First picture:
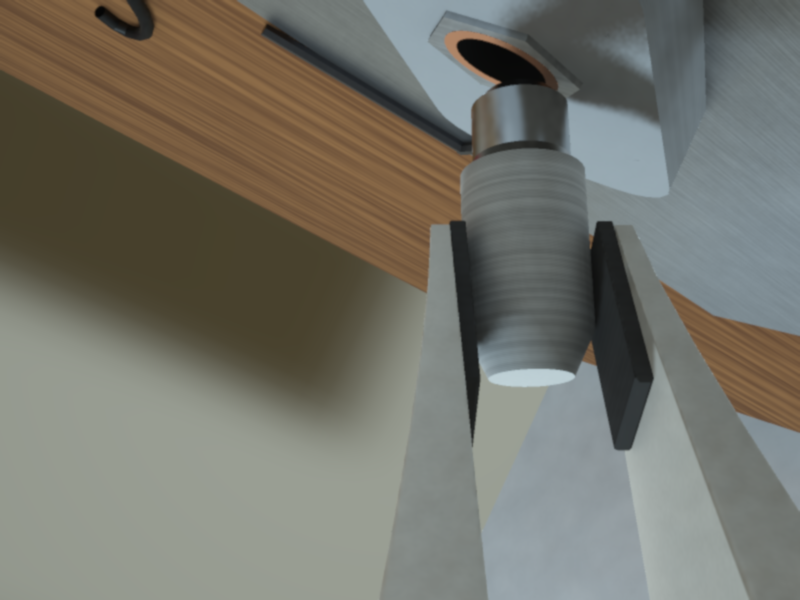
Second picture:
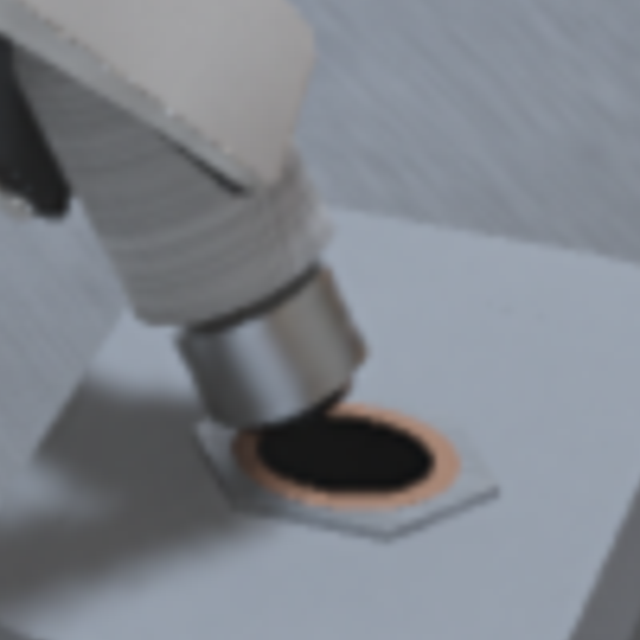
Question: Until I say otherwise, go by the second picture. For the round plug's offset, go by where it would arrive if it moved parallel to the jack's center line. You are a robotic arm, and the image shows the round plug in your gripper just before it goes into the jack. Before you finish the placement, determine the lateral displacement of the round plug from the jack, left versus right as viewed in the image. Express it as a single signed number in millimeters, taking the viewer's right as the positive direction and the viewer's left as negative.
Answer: -4.4 mm
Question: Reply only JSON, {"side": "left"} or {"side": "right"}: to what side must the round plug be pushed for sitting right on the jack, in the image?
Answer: {"side": "right"}
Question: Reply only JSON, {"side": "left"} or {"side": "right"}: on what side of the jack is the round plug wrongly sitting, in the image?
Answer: {"side": "left"}
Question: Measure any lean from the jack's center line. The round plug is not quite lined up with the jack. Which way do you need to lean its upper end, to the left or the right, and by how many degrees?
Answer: To the right, 28°
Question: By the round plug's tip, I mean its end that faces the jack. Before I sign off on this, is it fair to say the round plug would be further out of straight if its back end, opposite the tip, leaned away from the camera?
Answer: Yes
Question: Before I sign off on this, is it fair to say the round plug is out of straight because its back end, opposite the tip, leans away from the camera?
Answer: Yes
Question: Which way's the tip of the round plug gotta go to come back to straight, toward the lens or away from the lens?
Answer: Away
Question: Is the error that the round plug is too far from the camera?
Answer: Yes
